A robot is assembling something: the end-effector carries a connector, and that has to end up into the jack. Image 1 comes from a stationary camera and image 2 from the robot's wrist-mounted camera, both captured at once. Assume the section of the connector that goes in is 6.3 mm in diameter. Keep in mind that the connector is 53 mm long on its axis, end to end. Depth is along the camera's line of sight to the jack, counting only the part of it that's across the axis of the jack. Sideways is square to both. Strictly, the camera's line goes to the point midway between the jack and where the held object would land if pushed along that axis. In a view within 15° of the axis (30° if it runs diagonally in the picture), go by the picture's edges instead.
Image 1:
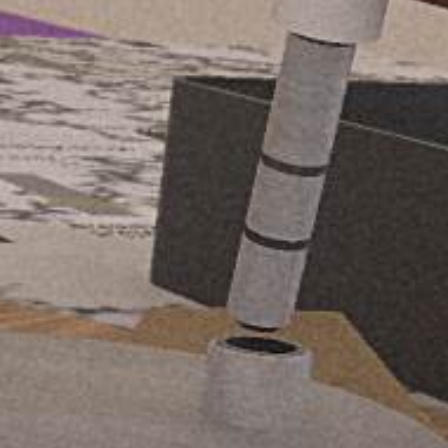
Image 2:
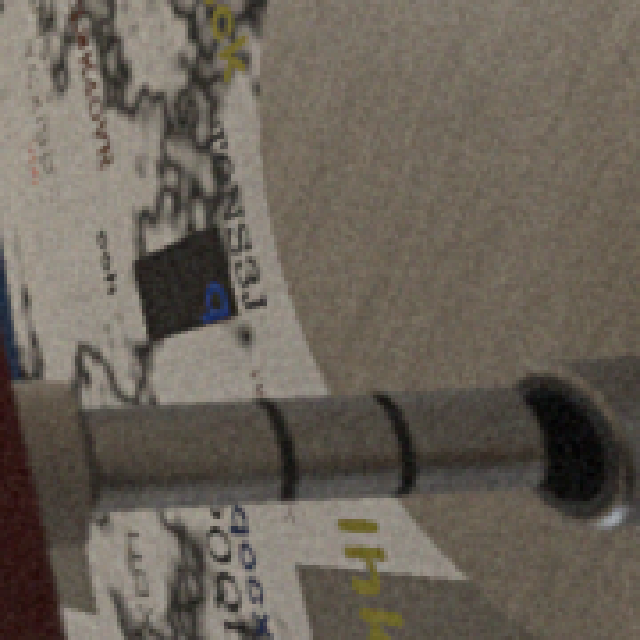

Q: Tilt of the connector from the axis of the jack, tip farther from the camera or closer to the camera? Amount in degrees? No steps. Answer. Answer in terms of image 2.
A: closer, 11.9 deg
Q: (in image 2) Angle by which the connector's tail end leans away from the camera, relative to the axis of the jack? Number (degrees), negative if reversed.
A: 11.9
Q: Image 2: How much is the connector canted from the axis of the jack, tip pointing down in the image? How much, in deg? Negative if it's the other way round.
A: 2.0
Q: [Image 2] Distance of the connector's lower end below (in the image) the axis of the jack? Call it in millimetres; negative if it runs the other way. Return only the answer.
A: -1
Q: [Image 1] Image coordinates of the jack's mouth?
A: (261, 345)
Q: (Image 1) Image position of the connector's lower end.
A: (256, 322)
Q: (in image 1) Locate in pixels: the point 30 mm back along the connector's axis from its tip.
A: (325, 25)
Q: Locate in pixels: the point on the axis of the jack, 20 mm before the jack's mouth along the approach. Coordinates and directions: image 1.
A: (288, 141)
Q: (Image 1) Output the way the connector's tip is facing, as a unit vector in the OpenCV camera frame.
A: [-0.13, 0.87, 0.48]
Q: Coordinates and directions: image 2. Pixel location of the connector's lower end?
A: (527, 435)
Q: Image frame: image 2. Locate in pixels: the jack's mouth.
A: (557, 444)
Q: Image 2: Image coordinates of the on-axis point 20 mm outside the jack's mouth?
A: (286, 471)
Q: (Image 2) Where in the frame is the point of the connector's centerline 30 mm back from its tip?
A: (72, 461)
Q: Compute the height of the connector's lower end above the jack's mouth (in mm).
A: 2 mm
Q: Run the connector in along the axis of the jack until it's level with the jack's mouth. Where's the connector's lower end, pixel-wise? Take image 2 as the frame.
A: (556, 433)
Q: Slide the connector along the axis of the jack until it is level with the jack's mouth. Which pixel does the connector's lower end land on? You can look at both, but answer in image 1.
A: (253, 344)
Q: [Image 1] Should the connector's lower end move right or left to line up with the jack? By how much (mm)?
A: right, 1 mm
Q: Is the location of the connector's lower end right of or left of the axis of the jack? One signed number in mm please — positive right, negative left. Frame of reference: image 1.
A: -1
